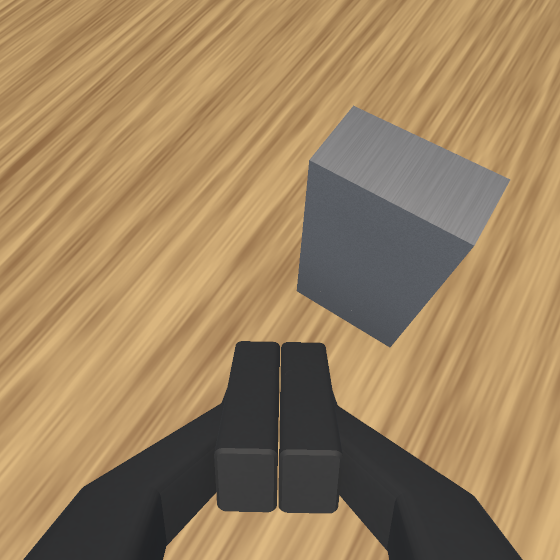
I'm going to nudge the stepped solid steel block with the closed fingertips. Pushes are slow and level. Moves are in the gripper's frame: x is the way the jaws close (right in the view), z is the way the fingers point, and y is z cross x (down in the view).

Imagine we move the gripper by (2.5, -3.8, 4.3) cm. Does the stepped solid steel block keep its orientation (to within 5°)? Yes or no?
No

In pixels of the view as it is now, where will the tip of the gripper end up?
(381, 153)

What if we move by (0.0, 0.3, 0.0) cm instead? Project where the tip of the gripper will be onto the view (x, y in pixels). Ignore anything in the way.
(280, 377)

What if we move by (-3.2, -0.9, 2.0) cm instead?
(149, 285)

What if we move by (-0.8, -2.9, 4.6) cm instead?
(256, 181)

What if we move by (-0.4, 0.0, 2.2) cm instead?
(266, 315)

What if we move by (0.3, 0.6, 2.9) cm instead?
(291, 322)

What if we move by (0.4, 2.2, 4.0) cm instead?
(294, 352)

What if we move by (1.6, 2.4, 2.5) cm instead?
(337, 388)

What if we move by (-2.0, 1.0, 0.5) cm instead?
(190, 389)
